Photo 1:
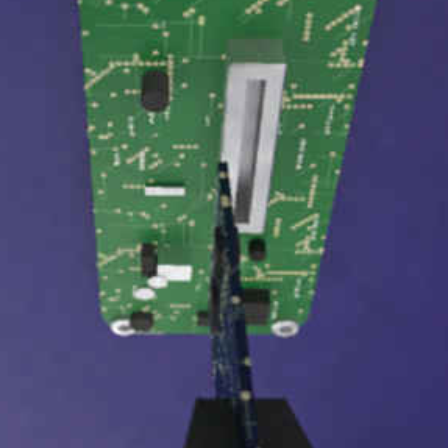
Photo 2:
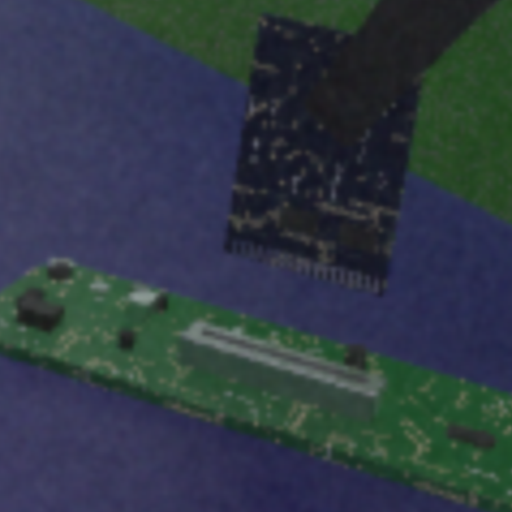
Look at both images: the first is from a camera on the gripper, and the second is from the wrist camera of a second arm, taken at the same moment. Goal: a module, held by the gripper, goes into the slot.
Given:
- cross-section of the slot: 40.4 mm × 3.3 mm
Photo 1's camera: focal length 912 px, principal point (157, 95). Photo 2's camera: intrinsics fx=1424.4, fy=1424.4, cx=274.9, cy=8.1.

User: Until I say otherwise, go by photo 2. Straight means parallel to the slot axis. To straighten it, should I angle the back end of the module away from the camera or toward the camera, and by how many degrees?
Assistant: Away from the camera, 2 degrees
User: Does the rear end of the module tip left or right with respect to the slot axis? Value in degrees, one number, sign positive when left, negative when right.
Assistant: 1
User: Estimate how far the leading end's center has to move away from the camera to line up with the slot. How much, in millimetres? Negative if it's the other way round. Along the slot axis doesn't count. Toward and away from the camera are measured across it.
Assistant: -6.5
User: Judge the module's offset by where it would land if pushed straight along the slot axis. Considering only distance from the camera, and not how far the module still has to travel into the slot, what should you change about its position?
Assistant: Move it closer to the camera
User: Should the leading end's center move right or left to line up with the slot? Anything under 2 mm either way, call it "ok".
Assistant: ok
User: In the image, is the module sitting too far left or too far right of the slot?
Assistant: Right
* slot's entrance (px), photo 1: (248, 157)
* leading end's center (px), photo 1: (216, 234)
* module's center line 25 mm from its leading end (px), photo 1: (229, 365)
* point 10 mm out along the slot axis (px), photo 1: (251, 198)
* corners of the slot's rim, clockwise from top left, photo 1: (247, 79), (266, 79), (249, 224), (232, 224)
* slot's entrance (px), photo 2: (282, 355)
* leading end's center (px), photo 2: (302, 273)
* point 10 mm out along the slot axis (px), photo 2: (289, 315)
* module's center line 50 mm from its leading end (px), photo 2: (337, 64)
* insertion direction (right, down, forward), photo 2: [-0.16, 0.97, 0.20]
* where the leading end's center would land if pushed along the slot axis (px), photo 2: (290, 344)
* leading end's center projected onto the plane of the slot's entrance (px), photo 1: (213, 158)
